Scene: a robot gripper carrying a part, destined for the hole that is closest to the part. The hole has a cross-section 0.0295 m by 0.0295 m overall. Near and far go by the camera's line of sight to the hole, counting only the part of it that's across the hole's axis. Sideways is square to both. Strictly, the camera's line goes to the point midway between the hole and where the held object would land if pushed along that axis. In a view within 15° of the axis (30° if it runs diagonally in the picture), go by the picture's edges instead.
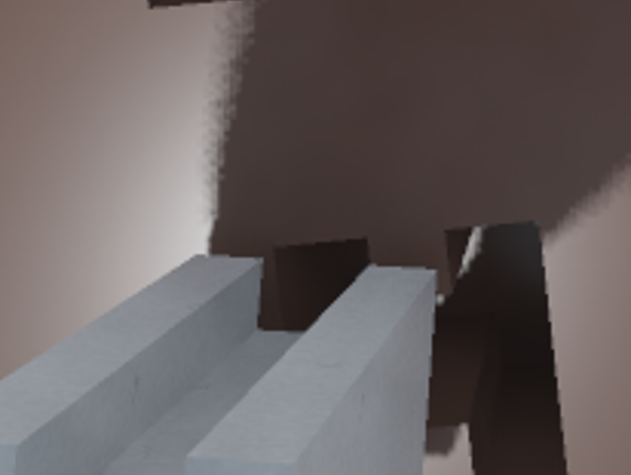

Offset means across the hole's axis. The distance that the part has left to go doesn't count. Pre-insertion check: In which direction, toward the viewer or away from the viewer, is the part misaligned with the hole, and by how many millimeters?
Away from the viewer, 4.7 mm

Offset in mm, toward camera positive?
-4.7 mm

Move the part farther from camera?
No

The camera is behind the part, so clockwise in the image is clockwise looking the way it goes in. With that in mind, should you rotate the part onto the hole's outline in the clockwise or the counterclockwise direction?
Rotate it in the counterclockwise direction.

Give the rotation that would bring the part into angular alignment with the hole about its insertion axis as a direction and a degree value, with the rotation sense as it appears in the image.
anticlockwise 9 deg

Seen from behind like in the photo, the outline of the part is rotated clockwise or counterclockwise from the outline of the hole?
clockwise

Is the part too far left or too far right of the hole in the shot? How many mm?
Left, 10.5 mm

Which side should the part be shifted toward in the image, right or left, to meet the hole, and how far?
Right, 10.5 mm

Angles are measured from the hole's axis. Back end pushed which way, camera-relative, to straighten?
Away from the camera.

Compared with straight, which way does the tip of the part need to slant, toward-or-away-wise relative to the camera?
Toward the camera

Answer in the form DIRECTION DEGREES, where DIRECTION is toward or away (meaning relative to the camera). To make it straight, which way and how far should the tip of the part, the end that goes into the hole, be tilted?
toward 10

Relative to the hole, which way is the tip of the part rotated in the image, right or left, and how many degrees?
Right, 5 degrees

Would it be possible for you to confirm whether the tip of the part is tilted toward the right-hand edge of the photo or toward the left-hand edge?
It is tilted toward the right-hand edge.

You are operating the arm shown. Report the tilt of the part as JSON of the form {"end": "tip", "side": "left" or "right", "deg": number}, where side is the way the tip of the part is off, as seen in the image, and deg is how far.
{"end": "tip", "side": "right", "deg": 5}
